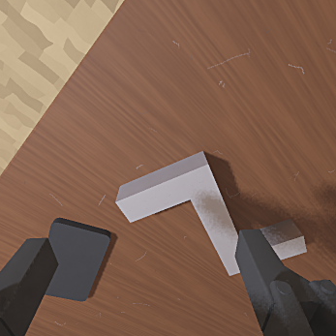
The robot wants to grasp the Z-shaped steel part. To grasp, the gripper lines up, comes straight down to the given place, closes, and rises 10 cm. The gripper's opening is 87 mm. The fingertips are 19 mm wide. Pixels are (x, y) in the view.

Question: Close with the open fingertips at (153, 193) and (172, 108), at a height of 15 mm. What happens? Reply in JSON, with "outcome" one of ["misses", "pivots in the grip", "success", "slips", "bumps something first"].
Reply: {"outcome": "bumps something first"}
